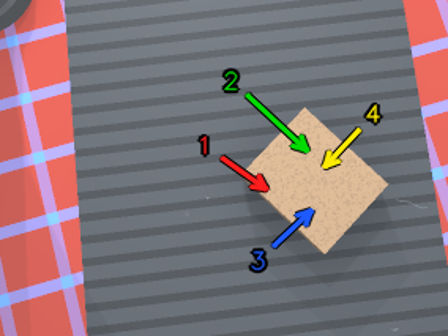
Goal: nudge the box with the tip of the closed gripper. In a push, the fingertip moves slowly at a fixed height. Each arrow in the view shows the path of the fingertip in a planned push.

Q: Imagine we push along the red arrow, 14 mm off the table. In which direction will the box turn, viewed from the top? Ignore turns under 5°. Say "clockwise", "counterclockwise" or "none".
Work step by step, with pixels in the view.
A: The push goes from [222, 158] to [265, 188].
In the view, it goes mostly right.
The center of mass is at [312, 181].
The push's line passes below the center of mass.
Pushing right, below the center of mass, turns it counterclockwise.
Answer: counterclockwise
